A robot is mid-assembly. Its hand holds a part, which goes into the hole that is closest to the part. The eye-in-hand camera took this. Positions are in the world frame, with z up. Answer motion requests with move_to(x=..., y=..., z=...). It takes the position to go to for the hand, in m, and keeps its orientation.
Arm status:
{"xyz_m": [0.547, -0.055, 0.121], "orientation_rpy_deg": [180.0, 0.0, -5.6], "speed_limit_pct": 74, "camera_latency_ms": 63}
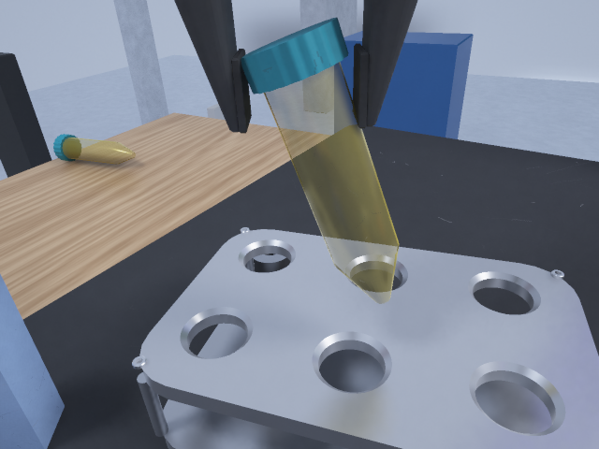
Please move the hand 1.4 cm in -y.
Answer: move_to(x=0.547, y=-0.069, z=0.121)
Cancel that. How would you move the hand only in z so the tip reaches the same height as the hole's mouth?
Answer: move_to(x=0.547, y=-0.055, z=0.101)
